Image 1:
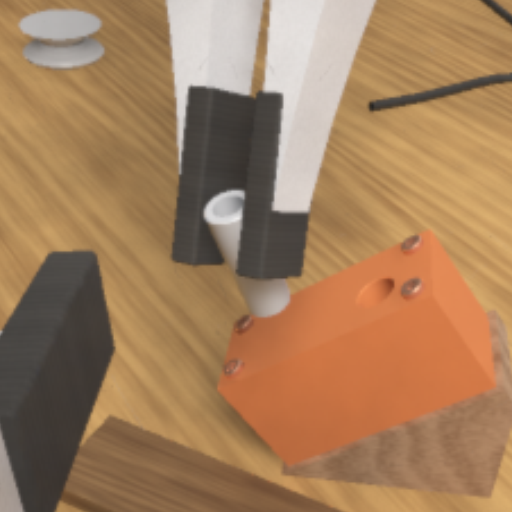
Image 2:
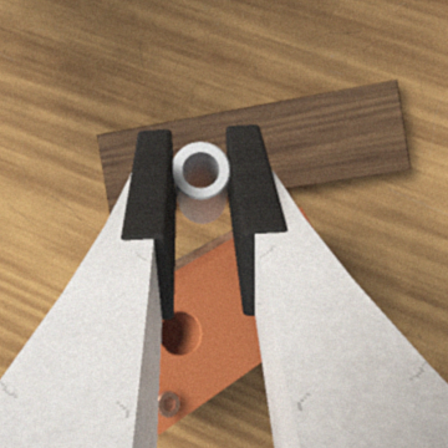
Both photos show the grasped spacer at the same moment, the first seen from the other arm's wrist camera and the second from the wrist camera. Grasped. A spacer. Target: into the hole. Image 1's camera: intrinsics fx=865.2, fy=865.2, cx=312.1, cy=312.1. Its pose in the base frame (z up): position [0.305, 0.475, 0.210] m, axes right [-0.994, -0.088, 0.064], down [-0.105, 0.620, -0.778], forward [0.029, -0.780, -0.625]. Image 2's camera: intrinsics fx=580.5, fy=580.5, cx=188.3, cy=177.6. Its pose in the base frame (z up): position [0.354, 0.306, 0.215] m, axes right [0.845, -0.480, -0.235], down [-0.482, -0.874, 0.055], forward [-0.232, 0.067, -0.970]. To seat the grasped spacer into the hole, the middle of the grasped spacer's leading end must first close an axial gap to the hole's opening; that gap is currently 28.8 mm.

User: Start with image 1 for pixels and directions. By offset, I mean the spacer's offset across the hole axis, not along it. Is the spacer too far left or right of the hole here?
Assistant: left
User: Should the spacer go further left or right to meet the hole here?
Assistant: right
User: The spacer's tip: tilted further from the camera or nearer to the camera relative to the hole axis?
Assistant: further
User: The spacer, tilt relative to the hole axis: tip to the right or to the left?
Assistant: left
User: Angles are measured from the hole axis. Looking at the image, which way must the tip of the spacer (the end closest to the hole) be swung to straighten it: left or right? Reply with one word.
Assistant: right
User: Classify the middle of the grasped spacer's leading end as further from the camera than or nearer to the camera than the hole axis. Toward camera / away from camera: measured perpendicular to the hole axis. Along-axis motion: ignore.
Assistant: nearer
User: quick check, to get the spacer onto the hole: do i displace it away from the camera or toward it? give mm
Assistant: away from the camera, 20.5 mm
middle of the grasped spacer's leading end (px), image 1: [268, 299]
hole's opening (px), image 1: [375, 292]
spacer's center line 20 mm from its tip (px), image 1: [242, 240]
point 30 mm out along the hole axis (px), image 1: [317, 213]
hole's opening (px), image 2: [180, 333]
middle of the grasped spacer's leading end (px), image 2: [202, 200]
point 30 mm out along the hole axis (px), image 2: [221, 333]
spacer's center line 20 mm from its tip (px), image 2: [201, 182]
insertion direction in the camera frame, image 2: [-0.32, 0.25, 0.92]
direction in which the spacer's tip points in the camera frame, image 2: [0.03, 0.23, 0.97]
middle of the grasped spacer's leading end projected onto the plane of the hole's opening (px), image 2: [168, 221]
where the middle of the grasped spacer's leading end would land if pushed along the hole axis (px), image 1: [331, 376]
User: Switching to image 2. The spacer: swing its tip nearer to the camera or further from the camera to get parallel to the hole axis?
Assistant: nearer
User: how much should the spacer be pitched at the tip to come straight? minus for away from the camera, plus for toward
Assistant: +20.1°
